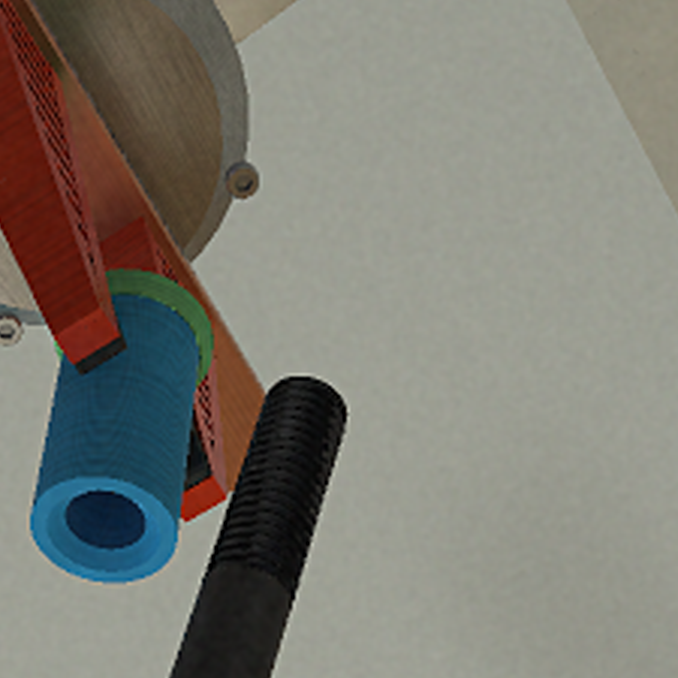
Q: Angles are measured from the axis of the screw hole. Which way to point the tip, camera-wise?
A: Away from the camera.

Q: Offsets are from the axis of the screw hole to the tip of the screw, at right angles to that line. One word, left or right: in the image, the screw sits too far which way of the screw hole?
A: right

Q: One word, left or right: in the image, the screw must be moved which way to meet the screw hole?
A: left

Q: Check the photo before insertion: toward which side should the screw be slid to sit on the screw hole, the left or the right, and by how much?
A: The left, 18 mm

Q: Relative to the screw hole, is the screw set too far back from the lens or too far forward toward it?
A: Too far forward toward the lens, 23 mm.

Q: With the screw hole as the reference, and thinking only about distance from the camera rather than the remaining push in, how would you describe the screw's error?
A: Closer to the camera than the target

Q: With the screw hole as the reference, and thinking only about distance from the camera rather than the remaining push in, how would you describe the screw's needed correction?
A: Further from the camera

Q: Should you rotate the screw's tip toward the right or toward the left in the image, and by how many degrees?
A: Toward the left, 10.0°

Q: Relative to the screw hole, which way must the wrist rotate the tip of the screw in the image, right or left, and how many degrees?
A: Left, 10.0 degrees
